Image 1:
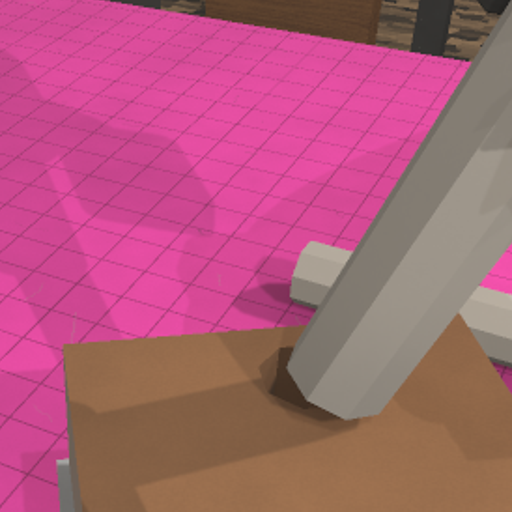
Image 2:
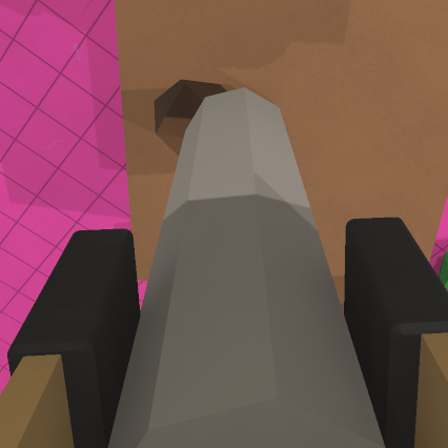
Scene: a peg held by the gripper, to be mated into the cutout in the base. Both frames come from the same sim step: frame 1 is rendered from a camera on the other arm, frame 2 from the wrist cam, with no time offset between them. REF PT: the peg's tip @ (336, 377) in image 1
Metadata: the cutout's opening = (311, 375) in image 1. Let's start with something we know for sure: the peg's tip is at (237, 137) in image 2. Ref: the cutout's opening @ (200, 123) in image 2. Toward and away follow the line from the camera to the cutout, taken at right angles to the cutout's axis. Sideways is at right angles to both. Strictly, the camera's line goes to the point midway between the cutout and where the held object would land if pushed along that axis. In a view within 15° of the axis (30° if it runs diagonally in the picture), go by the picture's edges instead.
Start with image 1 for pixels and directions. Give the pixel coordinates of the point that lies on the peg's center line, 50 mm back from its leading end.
(461, 199)

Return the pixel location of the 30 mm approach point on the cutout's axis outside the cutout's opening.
(327, 264)

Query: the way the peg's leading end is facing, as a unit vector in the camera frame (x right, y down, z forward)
[-0.28, 0.63, 0.73]

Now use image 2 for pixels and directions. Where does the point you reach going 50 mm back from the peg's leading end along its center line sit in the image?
(240, 225)

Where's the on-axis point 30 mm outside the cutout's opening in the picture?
(165, 197)

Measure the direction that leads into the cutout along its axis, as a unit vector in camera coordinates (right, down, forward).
[0.13, -0.55, 0.82]

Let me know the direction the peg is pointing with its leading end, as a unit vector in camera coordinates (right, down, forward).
[-0.08, -0.31, 0.95]

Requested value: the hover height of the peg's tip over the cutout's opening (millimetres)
7.5 mm

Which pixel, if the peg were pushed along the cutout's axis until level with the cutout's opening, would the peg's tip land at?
(243, 121)

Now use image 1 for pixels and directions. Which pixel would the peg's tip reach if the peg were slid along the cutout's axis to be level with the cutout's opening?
(332, 404)

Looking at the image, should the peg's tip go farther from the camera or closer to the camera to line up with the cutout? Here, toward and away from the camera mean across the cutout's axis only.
Farther

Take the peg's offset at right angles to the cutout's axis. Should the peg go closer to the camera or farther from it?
Farther

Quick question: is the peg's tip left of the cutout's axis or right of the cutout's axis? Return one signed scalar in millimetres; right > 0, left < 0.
+5.6

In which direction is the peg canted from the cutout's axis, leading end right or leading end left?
Left

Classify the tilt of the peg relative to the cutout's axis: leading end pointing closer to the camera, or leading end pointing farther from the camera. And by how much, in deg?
Farther, 4°

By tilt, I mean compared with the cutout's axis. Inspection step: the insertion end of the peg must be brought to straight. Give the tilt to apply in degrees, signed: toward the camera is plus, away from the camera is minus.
4°

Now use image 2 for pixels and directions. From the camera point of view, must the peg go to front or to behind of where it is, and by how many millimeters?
To behind, 5.1 mm
